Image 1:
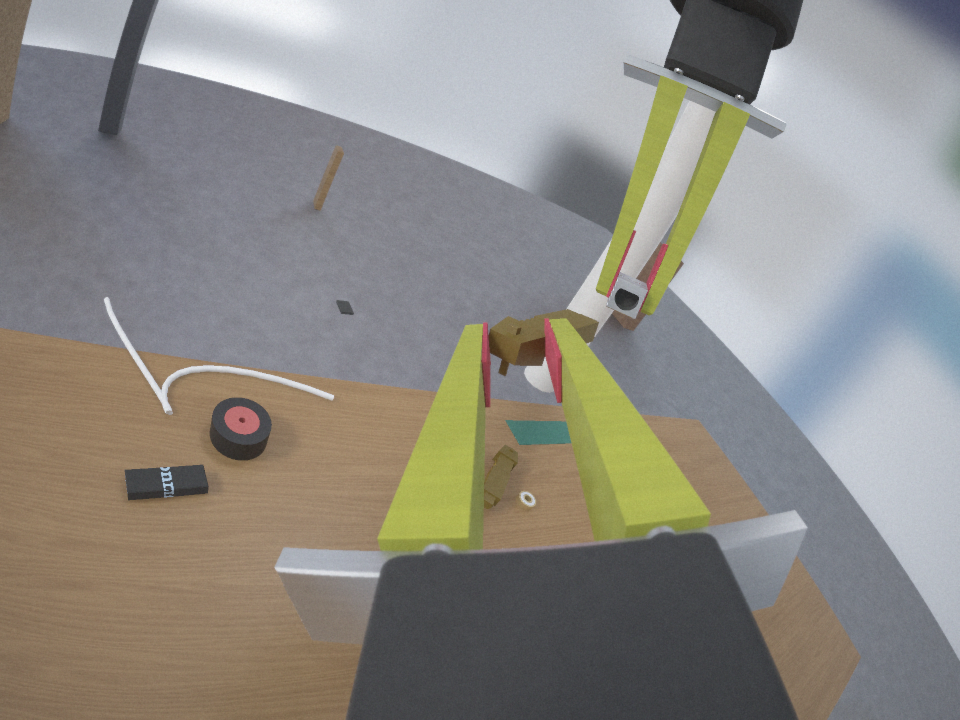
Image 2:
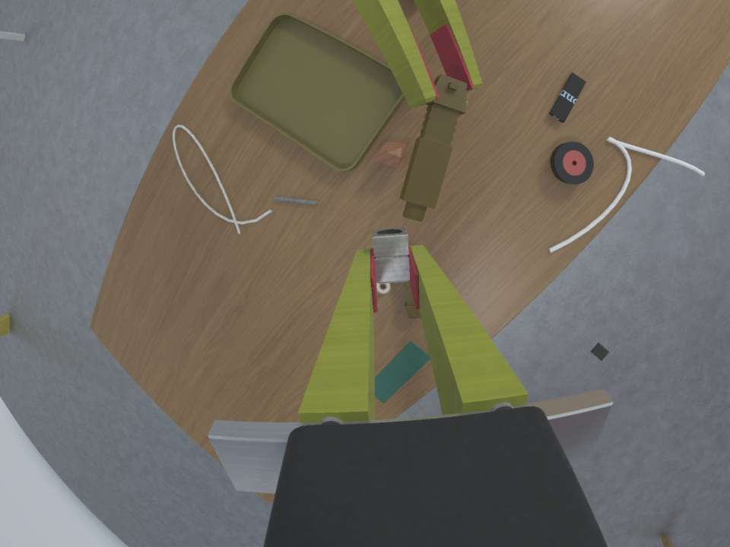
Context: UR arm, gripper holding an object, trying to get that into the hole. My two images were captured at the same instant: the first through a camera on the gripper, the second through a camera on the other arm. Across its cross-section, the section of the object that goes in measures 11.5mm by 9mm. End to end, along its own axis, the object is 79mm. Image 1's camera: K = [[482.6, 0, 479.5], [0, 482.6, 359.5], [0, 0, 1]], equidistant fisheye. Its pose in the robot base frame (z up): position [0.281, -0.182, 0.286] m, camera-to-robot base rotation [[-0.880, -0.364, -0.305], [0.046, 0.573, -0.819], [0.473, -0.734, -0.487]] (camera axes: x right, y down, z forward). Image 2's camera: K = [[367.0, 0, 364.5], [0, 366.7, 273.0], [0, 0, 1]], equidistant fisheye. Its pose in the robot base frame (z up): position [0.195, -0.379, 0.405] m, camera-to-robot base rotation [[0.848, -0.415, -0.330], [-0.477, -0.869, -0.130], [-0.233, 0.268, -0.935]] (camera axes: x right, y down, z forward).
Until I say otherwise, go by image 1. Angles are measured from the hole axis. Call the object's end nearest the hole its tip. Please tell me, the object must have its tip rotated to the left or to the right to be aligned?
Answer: To the left.

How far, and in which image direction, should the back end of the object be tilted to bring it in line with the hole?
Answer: 19° to the right

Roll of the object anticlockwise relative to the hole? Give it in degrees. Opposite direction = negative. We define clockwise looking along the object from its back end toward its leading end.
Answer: 6

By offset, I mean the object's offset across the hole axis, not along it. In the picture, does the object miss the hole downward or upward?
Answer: It misses downward in the picture.

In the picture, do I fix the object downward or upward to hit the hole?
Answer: Fix it upward in the picture.

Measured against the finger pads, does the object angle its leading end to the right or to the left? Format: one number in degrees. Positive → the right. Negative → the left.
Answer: 34

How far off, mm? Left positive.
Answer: 19 mm

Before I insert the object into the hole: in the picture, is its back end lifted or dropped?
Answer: Lifted

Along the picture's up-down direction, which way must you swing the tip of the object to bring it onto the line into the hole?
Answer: Upward
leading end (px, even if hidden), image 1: [587, 323]
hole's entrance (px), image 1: [626, 298]
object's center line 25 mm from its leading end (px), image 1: [566, 328]
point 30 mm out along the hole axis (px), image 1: [626, 311]
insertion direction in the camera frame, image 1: [0.30, -0.31, 0.90]
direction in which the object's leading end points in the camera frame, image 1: [0.59, -0.18, 0.79]
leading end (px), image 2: [412, 218]
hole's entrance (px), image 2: [389, 232]
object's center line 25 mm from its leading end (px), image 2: [425, 174]
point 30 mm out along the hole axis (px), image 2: [384, 170]
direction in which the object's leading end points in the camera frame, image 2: [-0.25, 0.92, 0.30]
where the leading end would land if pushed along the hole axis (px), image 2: [412, 222]
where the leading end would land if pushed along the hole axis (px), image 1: [587, 322]

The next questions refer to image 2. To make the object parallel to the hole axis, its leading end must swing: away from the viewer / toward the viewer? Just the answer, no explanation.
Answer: away

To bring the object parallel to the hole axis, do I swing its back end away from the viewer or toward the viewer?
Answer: toward
